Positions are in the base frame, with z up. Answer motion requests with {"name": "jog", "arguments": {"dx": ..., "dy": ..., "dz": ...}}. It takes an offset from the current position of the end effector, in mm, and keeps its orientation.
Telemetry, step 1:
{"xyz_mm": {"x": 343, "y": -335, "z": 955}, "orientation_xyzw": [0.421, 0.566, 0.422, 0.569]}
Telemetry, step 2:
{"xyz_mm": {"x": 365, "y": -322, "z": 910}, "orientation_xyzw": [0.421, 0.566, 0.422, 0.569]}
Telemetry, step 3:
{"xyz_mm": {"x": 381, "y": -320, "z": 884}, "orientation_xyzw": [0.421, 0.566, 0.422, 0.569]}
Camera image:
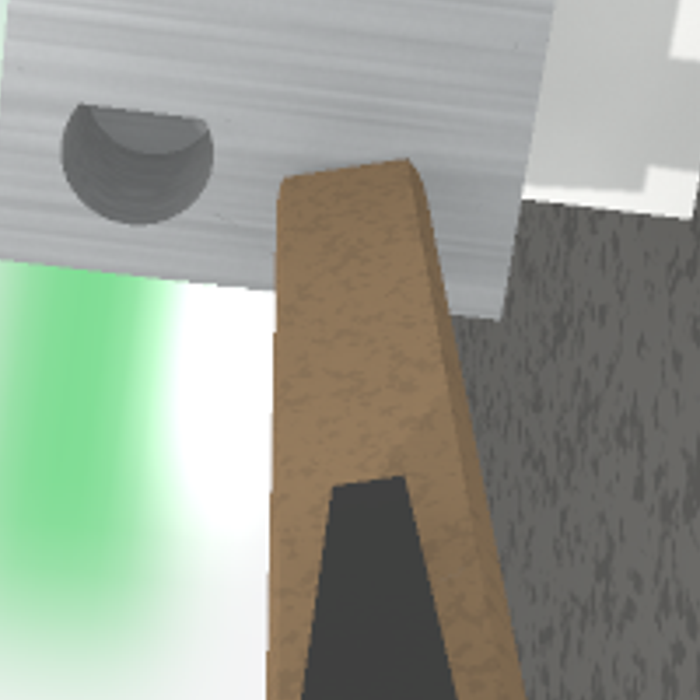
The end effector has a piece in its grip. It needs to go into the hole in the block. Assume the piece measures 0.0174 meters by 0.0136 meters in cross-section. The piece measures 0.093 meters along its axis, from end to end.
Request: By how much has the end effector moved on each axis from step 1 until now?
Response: {"x": 38, "y": 15, "z": -71}
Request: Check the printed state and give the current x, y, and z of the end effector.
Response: {"x": 381, "y": -320, "z": 884}
